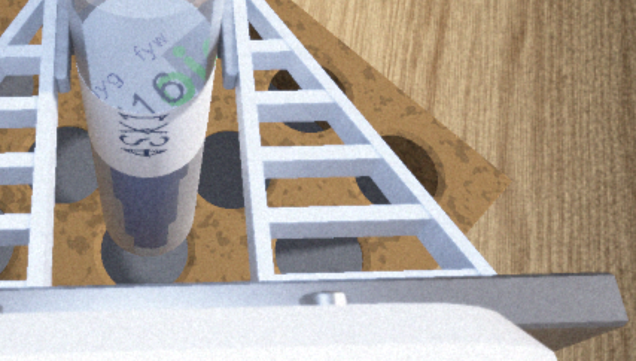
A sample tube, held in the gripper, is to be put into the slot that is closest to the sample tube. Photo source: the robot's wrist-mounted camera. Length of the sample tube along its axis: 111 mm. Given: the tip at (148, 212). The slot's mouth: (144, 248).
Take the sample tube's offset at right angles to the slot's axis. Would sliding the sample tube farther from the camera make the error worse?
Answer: Yes
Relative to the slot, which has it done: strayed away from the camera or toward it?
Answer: away
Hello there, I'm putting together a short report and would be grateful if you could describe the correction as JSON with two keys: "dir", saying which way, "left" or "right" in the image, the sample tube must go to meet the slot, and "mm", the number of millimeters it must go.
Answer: {"dir": "left", "mm": 1}
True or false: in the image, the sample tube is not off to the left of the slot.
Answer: True
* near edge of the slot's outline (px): (145, 293)
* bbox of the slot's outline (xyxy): [100, 205, 187, 292]
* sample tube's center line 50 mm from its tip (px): (147, 131)
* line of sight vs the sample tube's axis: 18 deg
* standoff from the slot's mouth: 29 mm
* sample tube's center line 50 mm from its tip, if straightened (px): (147, 132)
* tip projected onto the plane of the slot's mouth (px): (149, 244)
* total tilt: 0 deg
